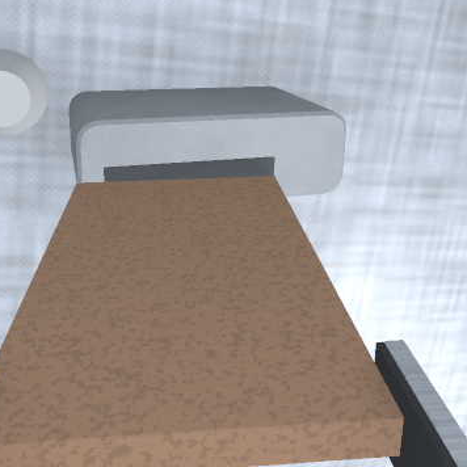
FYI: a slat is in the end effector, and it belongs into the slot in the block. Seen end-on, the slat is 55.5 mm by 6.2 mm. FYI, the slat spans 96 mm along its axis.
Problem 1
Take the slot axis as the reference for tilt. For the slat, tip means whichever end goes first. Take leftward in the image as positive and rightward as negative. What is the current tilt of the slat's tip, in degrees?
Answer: -12°
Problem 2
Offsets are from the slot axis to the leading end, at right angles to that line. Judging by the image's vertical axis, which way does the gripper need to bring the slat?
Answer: Down
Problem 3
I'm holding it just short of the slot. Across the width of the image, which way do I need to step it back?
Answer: To the right.
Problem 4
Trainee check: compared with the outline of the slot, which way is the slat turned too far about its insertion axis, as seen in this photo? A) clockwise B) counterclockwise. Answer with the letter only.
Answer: B
